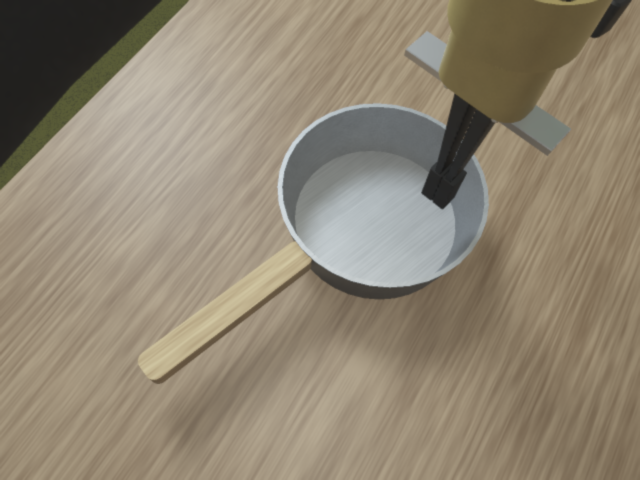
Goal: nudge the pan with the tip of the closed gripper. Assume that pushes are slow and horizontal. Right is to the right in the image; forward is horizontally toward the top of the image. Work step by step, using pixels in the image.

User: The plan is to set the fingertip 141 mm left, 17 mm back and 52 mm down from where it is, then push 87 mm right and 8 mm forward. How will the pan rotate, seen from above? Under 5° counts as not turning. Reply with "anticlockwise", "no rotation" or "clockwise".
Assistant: Center of mass: (370, 215)
Path: (258, 240) to (361, 234)
Looking along the push, its line passes 13 mm right of the center of mass.
Pushing on the right turns it counterclockwise.
Answer: anticlockwise
